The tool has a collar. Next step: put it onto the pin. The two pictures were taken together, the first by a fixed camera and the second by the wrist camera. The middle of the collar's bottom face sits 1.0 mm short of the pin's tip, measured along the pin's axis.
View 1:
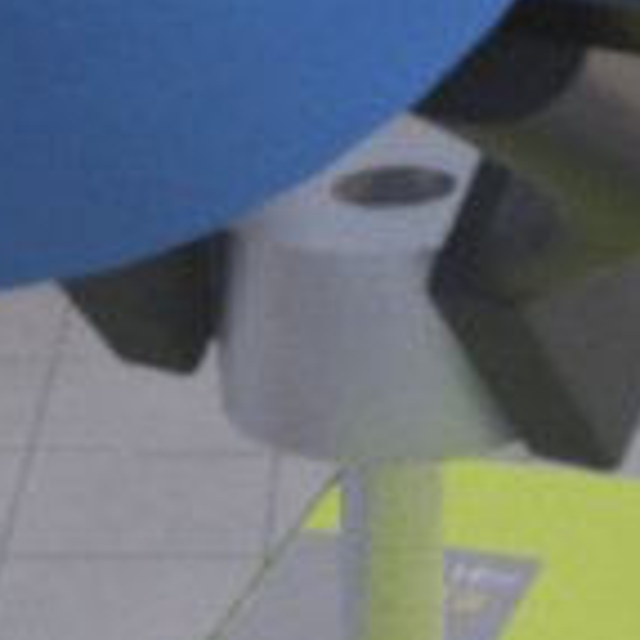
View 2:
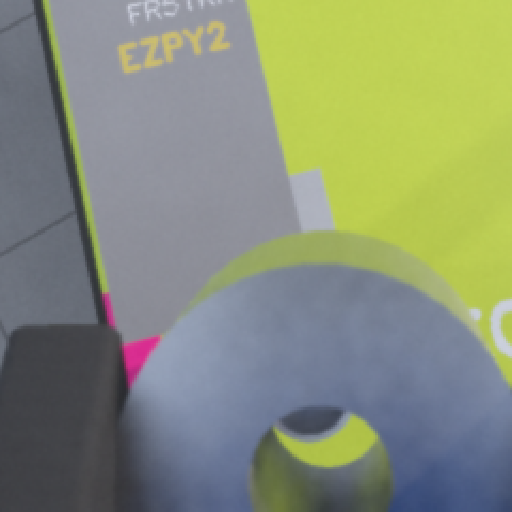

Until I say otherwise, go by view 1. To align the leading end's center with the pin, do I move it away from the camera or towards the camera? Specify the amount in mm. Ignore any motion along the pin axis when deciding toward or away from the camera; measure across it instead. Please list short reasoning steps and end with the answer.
View 1: leading end at (405,392), pin at (393,398)
View 2: leading end at (327,404), pin at (309,393)
Let g be the gap along the axis, d the offset away from view 1's camera, and s the offset to the right in view 1
s ≈ 0.9 mm
In view 1 it looks 0.5 mm out along the axis: 0.93 g + 0.38 d = 0.5
In view 2 it looks 0.9 mm out along the axis: 0.24 g - 0.86 d - 0.45 s = 0.9
Solving: g = 1.0 mm, d = -1.2 mm
So: away, 1.2 mm
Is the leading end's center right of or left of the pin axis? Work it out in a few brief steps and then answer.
Leading end at (405,392), pin at (393,398)
Gap along the axis ≈ 1.0 mm
Pushed straight on, it lands at (405,405)
Its miss has a component of 12.4 px right
Scale that way ≈ 14.01 px/mm
Offset = 12.4 / 14.01 = 0.9 mm
So: right
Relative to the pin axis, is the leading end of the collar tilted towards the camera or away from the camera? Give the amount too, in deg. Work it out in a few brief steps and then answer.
If it were straight, the collar would be seen about 68° from end-on
It's seen about 68° from end-on
Its back end leans 68 - 68 = 0°
So: 0°
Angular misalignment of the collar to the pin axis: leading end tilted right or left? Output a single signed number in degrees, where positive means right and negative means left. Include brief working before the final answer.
Leading end at (405,392)
10 mm back along its center line: (398,260)
If it were straight, that would be at (407,259)
The difference has a component of 9.5 px left
At about 14.25 px/mm, that's 9.5 / 14.25 = 0.7 mm
Its back end leans asin(0.7 / 10) = 4° that way, so its leading end points right
So: 4
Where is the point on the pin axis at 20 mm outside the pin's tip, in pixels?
(396,132)
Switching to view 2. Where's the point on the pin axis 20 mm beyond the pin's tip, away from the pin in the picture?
(313,481)
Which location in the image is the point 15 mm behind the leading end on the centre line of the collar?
(320,479)
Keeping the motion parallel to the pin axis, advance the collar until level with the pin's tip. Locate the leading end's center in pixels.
(327,401)
